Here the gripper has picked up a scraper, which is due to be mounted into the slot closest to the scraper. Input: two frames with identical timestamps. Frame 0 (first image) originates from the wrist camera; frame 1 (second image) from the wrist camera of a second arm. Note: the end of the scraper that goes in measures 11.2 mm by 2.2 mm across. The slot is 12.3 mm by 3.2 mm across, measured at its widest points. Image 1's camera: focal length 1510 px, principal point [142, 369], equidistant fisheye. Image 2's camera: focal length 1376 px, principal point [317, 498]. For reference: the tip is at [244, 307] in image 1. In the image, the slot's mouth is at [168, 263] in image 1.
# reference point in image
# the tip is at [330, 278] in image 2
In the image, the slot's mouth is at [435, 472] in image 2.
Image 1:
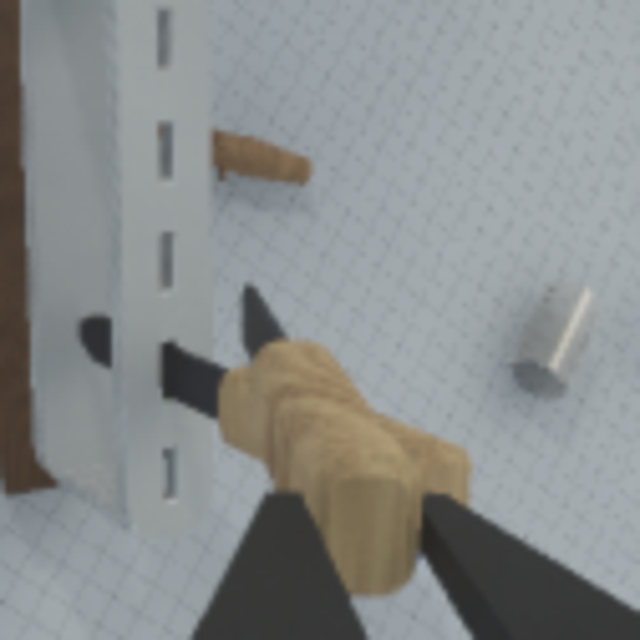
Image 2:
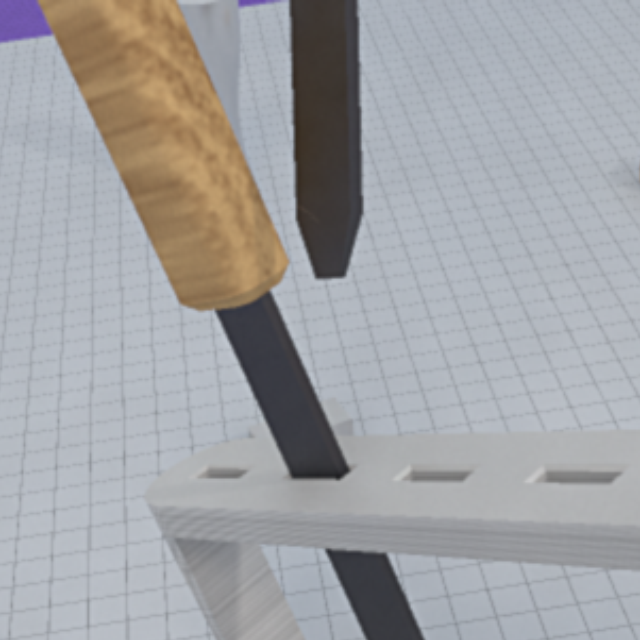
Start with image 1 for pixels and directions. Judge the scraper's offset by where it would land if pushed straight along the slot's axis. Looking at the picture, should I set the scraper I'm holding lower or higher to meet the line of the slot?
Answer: higher

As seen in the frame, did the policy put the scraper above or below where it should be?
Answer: Below

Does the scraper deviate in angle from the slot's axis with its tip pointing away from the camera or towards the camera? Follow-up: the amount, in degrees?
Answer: 26 degrees away

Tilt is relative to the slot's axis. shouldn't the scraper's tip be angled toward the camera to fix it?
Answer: yes

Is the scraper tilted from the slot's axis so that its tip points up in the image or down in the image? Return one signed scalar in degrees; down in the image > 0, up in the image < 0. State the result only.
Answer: -7

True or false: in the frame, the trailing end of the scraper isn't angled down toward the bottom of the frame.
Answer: False

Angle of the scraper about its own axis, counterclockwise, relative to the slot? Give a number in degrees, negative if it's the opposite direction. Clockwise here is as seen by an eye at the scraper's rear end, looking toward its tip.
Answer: -3

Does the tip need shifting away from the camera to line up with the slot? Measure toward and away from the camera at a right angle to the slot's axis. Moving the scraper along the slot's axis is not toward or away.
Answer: No

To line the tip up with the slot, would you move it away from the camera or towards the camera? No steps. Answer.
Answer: Towards
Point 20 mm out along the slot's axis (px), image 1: [216, 279]
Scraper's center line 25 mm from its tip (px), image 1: [257, 331]
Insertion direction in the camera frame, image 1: [-0.47, -0.22, 0.85]
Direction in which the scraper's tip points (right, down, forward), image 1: [-0.03, -0.22, 0.98]
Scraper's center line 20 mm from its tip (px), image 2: [326, 121]
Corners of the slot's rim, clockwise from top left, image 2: [396, 478], [410, 466], [475, 467], [461, 479]
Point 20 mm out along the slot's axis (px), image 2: [380, 342]
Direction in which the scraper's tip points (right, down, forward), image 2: [0.03, 0.99, 0.11]
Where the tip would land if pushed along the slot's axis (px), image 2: [413, 474]
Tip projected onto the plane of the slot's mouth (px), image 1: [170, 280]

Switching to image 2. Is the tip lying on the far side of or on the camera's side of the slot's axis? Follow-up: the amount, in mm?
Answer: 3 mm to the far side

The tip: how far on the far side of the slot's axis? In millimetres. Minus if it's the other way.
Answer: 3
